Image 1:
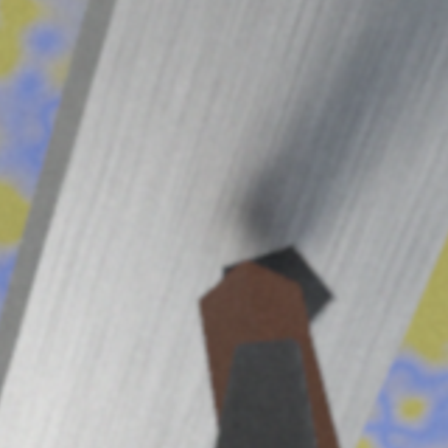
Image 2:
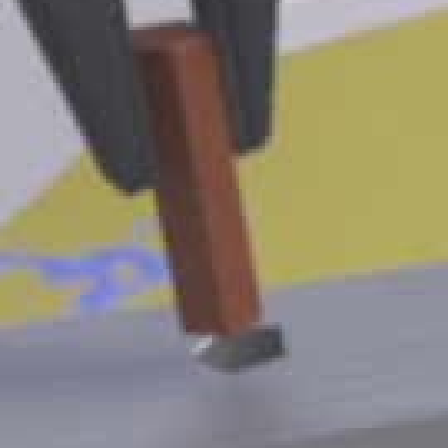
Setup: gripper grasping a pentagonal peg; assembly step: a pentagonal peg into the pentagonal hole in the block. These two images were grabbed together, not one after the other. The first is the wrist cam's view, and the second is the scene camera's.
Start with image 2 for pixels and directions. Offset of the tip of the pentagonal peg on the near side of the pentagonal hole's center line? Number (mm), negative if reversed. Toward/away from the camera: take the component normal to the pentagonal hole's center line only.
2.9
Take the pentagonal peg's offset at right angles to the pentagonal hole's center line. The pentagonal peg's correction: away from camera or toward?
Away from the camera.
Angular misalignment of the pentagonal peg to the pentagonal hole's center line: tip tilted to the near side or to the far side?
near side
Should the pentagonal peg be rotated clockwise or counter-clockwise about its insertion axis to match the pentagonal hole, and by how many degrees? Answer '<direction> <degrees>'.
clockwise 24
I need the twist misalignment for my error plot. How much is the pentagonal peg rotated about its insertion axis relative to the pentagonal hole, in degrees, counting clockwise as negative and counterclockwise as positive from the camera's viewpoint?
24°
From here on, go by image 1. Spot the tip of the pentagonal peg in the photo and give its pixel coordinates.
[249, 305]
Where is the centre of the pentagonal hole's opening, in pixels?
[273, 298]
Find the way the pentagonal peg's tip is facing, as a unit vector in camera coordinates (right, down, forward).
[-0.11, -0.56, 0.82]
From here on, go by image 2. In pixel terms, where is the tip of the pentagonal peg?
[220, 321]
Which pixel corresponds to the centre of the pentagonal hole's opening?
[242, 347]
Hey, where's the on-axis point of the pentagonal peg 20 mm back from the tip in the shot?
[185, 141]
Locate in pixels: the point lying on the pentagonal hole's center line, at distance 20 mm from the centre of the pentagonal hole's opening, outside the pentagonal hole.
[210, 176]
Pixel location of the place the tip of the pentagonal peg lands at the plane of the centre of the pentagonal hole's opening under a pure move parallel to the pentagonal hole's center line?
[229, 363]
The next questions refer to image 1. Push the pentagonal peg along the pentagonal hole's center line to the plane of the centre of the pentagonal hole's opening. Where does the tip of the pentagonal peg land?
[246, 273]
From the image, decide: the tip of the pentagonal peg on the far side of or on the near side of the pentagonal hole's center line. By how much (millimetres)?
2.6 mm to the near side
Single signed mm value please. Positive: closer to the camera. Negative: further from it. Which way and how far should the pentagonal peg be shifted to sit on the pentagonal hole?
-2.6
